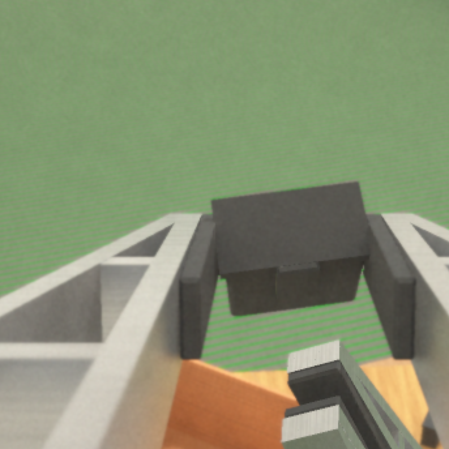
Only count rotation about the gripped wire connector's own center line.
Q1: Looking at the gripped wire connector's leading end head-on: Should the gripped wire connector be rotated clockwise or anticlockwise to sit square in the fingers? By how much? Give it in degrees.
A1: 8° anticlockwise

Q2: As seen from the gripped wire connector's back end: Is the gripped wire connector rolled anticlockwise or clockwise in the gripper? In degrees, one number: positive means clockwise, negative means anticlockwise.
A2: -8

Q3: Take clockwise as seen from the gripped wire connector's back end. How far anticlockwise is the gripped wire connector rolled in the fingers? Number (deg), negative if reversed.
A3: 8

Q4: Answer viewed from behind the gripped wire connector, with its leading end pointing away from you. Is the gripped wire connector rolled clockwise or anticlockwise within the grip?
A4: Anticlockwise
